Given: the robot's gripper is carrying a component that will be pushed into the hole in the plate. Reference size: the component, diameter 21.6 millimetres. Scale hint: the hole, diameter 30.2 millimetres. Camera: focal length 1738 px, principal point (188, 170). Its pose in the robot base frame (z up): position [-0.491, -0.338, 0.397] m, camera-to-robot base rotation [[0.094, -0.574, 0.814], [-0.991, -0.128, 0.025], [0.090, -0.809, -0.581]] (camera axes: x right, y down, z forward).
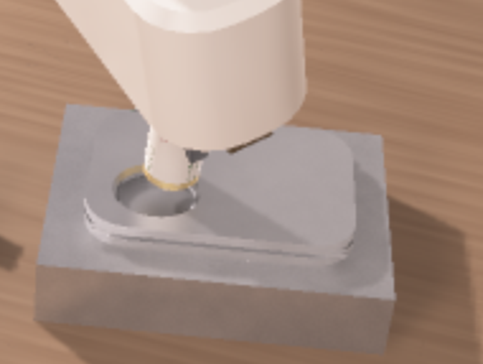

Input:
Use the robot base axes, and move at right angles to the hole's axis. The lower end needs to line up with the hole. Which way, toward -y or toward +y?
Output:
+y
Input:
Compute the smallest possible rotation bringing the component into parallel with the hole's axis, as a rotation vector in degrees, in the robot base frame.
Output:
[-4, 4, 0]
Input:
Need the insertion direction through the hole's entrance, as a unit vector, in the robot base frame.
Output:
[0.00, 0.00, -1.00]
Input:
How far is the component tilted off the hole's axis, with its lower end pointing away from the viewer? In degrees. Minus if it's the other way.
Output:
+4
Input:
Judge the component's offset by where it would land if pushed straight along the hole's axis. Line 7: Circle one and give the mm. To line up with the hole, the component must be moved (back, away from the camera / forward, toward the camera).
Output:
Forward, toward the camera, 6.9 mm
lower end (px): (170, 175)
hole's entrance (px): (156, 189)
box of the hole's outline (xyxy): [117, 166, 195, 213]
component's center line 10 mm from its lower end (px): (174, 155)
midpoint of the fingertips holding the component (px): (179, 136)
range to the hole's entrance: 66.6 cm
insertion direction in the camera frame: [-0.09, 0.81, 0.58]
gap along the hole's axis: 2.5 mm
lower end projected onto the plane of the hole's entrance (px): (170, 180)
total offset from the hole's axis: 8.5 mm
